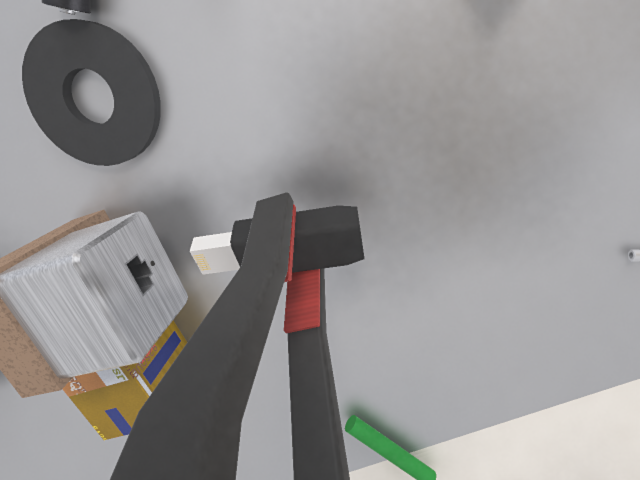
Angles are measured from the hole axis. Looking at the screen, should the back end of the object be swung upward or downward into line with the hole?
upward
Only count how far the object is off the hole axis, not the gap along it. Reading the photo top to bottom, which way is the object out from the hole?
Toward the top
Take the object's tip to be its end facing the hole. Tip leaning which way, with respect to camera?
Toward the camera.
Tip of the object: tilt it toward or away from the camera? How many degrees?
Away, 8°
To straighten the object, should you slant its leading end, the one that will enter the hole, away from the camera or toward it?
away
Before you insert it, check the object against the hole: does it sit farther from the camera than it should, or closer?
Farther
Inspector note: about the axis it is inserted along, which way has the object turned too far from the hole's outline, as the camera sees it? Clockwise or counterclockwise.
counterclockwise
